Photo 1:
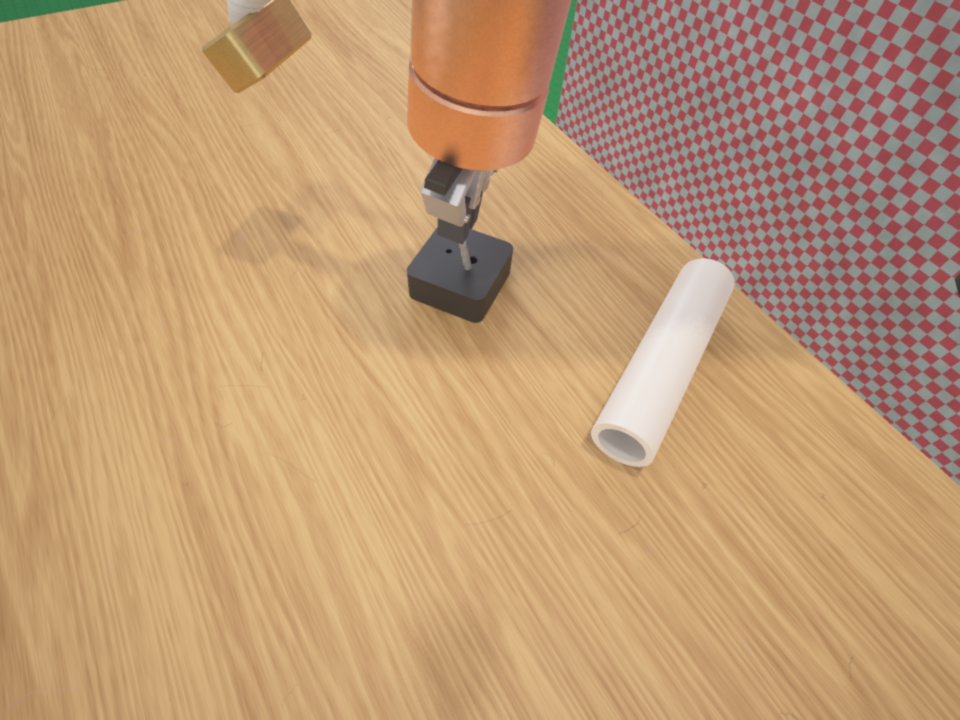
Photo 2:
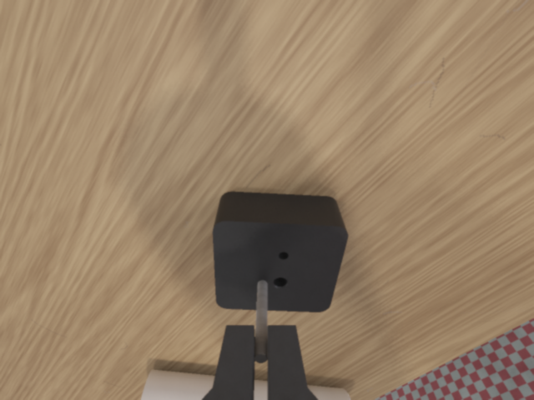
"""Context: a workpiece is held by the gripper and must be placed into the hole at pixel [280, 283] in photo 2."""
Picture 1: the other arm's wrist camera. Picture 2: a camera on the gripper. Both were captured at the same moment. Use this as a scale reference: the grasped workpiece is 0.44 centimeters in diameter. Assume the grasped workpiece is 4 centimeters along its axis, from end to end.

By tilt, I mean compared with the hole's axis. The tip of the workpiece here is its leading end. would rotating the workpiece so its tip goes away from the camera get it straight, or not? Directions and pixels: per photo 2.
no
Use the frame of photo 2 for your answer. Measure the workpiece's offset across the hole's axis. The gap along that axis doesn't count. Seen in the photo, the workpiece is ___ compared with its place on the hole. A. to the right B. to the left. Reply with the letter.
B
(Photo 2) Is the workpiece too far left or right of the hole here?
left
